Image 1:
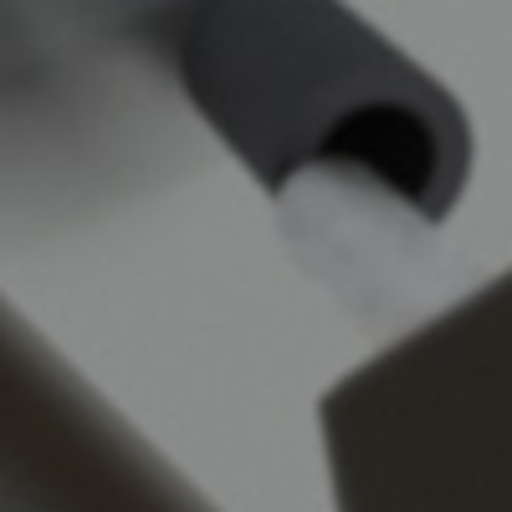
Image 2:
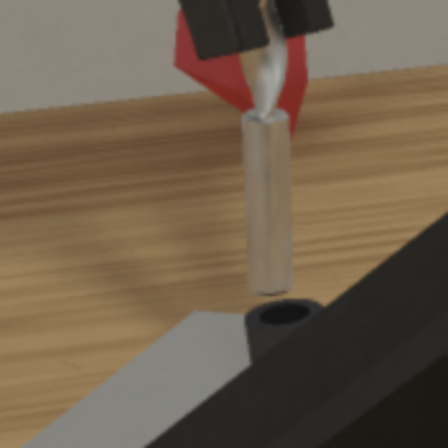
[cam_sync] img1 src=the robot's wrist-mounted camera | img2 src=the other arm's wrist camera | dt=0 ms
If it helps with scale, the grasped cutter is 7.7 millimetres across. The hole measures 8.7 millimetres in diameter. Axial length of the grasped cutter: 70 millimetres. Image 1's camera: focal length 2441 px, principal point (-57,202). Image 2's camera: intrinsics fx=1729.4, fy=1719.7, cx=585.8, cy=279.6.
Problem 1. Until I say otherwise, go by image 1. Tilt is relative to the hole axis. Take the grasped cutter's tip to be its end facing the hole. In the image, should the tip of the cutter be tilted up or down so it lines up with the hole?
up
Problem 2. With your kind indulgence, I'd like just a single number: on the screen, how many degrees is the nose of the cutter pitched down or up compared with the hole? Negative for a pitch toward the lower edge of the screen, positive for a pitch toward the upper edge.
-5°
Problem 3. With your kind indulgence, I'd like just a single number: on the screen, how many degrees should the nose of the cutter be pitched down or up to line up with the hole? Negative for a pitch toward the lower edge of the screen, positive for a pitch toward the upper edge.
+5°
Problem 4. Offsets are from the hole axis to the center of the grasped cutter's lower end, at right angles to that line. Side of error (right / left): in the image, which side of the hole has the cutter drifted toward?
Left
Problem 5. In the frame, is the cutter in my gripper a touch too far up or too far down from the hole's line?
down
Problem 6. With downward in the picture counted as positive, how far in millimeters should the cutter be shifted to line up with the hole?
-2.3 mm
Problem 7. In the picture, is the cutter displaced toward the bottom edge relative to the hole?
Yes
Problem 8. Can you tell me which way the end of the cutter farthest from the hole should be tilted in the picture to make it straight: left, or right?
Right
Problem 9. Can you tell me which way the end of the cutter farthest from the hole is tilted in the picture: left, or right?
Left
